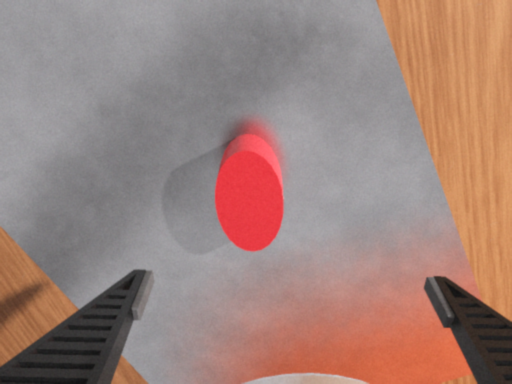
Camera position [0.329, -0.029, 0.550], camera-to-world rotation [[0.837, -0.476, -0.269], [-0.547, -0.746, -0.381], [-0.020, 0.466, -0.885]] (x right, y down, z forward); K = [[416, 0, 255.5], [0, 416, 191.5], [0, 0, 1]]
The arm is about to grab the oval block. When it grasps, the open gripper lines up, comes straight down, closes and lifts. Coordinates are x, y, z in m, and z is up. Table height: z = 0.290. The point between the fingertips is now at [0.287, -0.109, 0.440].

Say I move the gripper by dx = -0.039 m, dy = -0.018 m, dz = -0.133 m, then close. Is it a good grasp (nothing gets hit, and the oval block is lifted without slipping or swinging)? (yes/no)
yes
